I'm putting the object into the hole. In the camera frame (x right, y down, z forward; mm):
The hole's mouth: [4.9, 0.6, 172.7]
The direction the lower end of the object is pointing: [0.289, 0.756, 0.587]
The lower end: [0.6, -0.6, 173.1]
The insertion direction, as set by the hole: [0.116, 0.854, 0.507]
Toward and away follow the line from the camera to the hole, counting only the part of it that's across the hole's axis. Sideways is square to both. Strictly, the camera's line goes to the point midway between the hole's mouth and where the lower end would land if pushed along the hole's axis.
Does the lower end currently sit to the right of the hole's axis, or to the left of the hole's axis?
left
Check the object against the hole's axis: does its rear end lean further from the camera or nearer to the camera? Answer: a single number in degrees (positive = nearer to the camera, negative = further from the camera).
+6
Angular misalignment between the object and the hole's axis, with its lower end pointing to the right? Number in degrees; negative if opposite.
+10
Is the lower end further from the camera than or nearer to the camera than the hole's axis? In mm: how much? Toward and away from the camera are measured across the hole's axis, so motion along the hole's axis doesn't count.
1.1 mm further
